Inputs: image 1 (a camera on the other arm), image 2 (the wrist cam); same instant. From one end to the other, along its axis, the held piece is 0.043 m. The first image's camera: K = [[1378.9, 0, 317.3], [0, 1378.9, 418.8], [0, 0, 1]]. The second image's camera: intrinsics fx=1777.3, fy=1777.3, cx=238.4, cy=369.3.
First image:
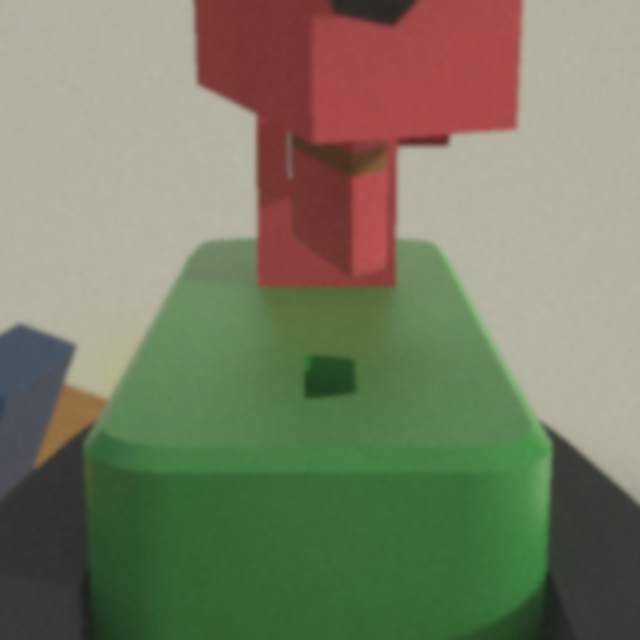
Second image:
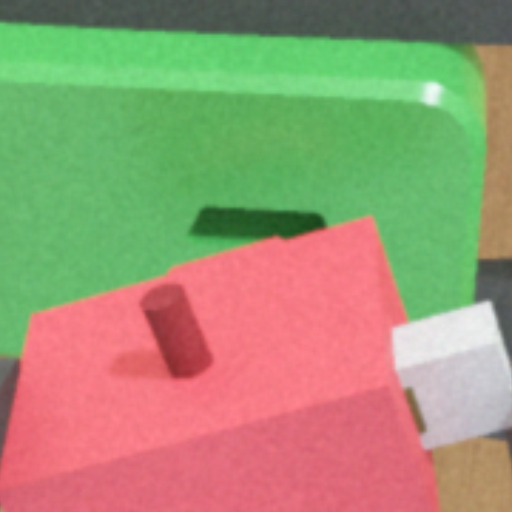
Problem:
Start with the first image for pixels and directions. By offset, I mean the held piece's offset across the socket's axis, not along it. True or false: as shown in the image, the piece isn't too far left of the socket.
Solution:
True
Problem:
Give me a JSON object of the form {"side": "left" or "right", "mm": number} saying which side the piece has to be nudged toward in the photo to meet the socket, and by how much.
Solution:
{"side": "left", "mm": 1}
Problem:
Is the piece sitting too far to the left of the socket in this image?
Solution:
No
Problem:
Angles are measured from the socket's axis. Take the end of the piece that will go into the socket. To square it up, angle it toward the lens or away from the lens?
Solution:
Toward the lens
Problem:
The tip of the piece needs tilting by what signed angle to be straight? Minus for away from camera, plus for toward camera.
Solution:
+5°
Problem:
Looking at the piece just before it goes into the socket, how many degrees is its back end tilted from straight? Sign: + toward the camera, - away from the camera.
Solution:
+5°
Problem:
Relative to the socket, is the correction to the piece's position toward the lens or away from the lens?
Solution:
Toward the lens
